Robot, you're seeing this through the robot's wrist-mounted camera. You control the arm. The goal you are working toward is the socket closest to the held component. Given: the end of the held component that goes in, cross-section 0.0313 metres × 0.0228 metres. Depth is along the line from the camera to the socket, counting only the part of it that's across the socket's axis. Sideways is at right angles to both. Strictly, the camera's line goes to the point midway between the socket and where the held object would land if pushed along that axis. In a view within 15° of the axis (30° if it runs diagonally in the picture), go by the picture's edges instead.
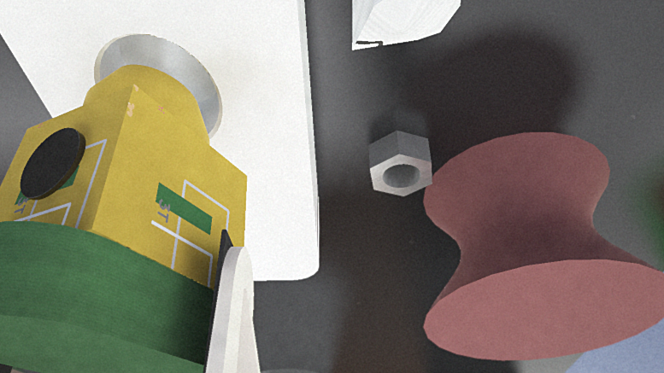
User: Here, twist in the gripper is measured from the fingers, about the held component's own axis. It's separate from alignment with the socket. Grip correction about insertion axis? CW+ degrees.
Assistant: +27°
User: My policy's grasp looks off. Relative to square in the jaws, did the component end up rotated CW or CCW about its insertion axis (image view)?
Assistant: CCW
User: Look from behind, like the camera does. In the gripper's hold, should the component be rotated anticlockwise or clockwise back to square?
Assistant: It should be rotated clockwise by 27 degrees.
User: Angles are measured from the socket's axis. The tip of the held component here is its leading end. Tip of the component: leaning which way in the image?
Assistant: Left
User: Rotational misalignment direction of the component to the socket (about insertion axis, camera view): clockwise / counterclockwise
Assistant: counterclockwise
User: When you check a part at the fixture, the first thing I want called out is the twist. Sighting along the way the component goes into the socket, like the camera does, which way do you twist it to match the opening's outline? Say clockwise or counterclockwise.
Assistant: clockwise
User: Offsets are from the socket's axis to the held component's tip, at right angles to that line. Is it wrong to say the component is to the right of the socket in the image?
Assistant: Yes
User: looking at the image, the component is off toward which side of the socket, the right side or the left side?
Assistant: the left side
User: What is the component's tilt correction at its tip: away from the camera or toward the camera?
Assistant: The tip needs 5° away from the camera.
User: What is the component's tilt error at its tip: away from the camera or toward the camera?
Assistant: The tip is off by 5° toward the camera.
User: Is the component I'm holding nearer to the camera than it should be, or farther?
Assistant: It's nearer than it should be.
